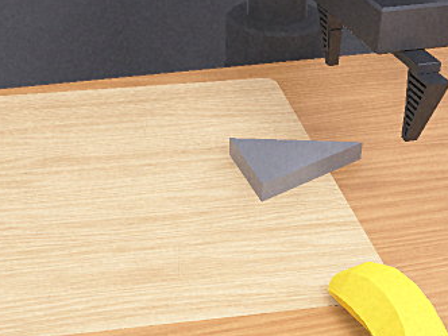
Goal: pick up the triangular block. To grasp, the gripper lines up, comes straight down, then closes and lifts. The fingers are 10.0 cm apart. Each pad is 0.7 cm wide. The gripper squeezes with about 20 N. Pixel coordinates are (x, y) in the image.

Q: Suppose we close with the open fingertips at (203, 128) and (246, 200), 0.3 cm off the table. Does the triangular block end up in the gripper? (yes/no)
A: no
